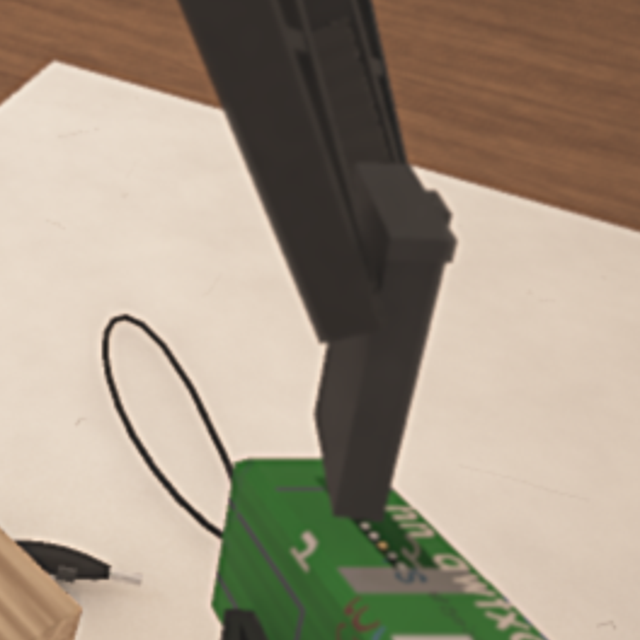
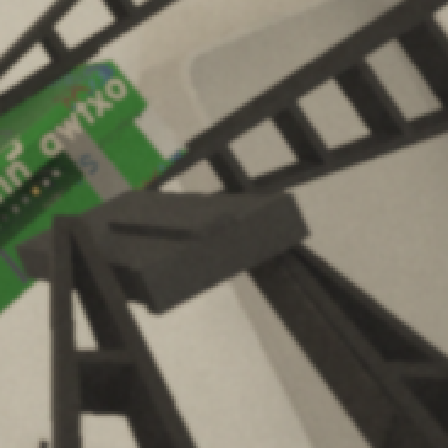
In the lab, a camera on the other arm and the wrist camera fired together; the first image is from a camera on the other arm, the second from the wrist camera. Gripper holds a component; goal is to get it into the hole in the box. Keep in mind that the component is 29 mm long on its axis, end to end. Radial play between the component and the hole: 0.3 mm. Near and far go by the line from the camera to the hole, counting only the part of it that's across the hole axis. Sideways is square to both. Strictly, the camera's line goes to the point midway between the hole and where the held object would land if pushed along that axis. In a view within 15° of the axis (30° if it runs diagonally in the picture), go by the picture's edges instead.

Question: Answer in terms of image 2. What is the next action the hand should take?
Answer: Tilt the component's rear end 3° toward the bottom of the picture and 8° nearer to the camera, pivoting on its leading end. Roll it 16° anticlockwise, as seen from its rear end. Shift the component 2 mm toward the top of the picture and 5 mm nearer to the camera. Then slide it straight in.

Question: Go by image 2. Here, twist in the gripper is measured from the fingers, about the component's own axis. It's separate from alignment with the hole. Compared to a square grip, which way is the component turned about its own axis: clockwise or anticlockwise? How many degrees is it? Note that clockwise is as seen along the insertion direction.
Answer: 24° anticlockwise
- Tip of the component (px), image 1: [344, 466]
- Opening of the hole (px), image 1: [372, 519]
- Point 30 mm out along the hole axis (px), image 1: [434, 253]
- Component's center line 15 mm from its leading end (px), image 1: [371, 339]
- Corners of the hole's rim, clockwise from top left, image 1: [313, 476], [354, 476], [443, 569], [394, 569]
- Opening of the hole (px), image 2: [24, 205]
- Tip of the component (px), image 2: [78, 232]
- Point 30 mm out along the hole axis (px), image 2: [117, 223]
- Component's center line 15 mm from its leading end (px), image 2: [145, 241]
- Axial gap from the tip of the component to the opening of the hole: 7 mm
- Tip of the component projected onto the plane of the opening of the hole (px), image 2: [57, 227]
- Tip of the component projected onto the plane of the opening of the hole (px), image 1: [331, 526]
